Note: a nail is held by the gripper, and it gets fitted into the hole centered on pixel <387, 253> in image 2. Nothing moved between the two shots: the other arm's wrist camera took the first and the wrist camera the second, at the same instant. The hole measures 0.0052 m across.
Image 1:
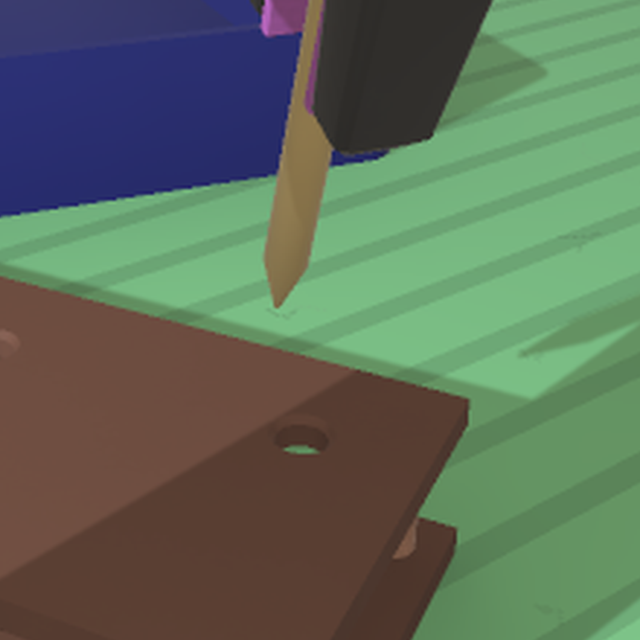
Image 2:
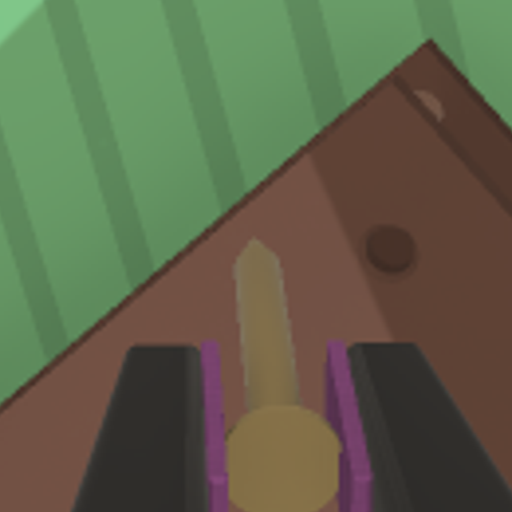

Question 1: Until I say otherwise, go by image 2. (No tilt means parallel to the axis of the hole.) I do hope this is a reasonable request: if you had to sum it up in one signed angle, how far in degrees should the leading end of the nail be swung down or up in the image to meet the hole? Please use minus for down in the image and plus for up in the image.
-2°
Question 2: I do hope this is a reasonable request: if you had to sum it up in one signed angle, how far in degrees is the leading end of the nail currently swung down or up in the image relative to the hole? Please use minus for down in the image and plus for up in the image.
+2°
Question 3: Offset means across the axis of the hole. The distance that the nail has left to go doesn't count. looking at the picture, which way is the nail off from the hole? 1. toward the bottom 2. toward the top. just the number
2
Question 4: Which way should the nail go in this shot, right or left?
It should go right.
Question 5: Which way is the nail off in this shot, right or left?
It's off to the left.
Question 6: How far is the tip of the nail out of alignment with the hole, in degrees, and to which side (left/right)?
20 degrees, left
